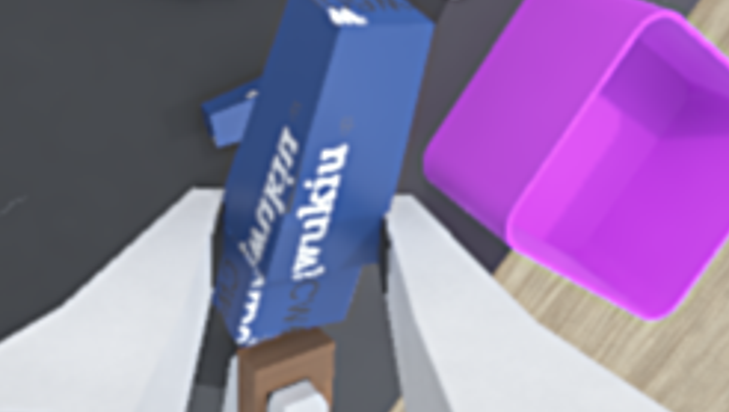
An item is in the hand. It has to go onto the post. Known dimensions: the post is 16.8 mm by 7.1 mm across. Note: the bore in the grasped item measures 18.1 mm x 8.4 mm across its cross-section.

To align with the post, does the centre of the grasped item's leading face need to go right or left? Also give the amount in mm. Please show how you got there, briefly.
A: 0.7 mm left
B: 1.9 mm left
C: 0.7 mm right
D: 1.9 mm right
Leading end at (276, 307), post at (286, 345)
Gap along the axis ≈ 7.8 mm
Pushed straight on, it lands at (276, 343)
Its miss has a component of 10.2 px left
Scale that way ≈ 5.48 px/mm
Offset = 10.2 / 5.48 = 1.9 mm
Answer: D
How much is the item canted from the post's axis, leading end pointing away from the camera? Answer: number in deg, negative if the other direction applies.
6
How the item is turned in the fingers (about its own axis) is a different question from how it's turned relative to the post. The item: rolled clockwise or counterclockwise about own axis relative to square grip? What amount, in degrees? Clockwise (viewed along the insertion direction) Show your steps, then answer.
Across its leading end, its midline runs from (220, 318) to (329, 297)
Square in the fingers, that would run from (215, 295) to (337, 319)
So it's rolled about 30° counterclockwise
Answer: Counterclockwise, 30°
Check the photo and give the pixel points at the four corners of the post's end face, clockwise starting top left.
(236, 349), (314, 322), (335, 342), (255, 371)
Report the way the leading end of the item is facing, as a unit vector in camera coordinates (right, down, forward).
[-0.22, 0.83, 0.51]
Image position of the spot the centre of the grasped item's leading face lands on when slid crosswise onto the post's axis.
(287, 310)
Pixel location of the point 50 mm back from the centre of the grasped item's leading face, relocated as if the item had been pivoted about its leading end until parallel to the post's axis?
(282, 40)
